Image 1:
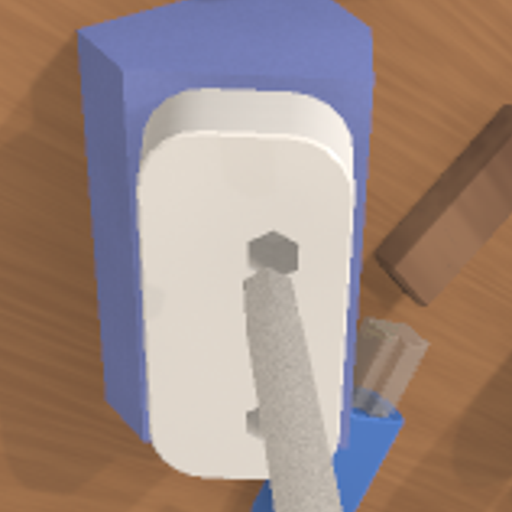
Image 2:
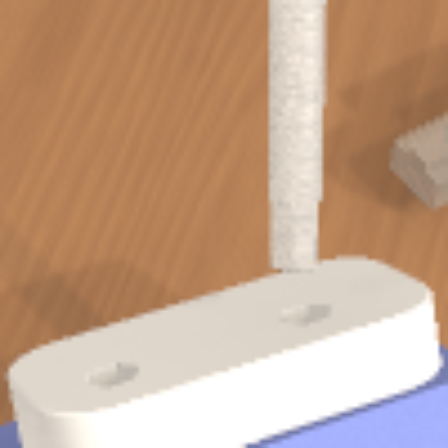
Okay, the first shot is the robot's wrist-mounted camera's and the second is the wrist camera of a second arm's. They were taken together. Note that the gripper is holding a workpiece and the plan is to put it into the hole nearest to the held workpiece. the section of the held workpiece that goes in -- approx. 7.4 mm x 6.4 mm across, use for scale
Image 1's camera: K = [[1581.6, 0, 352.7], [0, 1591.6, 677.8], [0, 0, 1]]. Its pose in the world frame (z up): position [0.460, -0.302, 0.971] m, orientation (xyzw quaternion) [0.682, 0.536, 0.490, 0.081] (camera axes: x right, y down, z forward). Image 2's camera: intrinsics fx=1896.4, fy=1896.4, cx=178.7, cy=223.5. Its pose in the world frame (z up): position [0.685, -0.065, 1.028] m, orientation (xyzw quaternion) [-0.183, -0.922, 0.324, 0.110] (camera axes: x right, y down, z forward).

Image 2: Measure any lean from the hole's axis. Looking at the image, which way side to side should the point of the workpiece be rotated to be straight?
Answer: Right
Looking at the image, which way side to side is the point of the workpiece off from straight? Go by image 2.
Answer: Left
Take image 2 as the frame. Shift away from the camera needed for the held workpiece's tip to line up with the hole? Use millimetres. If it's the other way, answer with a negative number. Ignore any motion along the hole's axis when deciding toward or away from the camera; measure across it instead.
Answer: -0.4
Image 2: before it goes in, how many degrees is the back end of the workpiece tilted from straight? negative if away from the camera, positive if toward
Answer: +3°
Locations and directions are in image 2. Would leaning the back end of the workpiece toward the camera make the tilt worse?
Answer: Yes
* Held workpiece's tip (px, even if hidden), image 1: x=267, y=290
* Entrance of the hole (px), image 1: x=273, y=256
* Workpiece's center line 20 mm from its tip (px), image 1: x=282, y=369
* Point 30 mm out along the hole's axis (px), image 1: x=268, y=397
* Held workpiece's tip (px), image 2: x=293, y=265
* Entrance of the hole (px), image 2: x=305, y=314
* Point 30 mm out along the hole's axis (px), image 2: x=273, y=109
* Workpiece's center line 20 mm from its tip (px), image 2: x=295, y=128
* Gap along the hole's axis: 7.3 mm
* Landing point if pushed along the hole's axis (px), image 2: x=301, y=313
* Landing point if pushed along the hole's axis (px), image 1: x=268, y=258
